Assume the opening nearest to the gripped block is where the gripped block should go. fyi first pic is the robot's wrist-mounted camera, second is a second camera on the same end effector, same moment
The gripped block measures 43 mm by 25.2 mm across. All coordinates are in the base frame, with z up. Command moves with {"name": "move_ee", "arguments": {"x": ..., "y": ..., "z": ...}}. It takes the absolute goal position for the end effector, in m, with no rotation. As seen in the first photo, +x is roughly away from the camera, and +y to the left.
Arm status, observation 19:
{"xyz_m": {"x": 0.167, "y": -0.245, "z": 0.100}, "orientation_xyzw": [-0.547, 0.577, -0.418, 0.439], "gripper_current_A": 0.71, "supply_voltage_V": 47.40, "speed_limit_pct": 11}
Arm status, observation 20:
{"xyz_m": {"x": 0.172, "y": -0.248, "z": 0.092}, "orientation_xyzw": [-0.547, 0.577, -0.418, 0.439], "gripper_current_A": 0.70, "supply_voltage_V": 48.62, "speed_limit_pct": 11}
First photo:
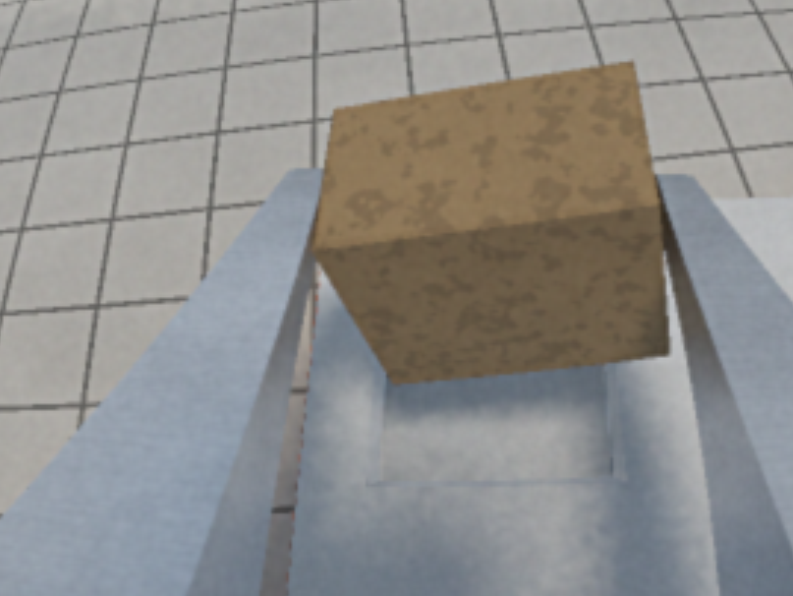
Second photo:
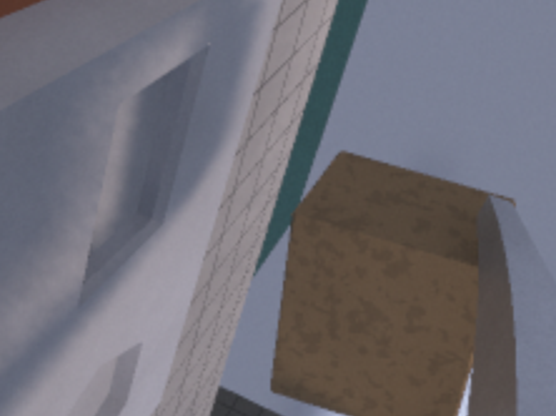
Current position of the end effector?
{"x": 0.172, "y": -0.248, "z": 0.092}

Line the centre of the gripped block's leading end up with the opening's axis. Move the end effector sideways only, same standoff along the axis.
{"name": "move_ee", "arguments": {"x": 0.170, "y": -0.242, "z": 0.092}}
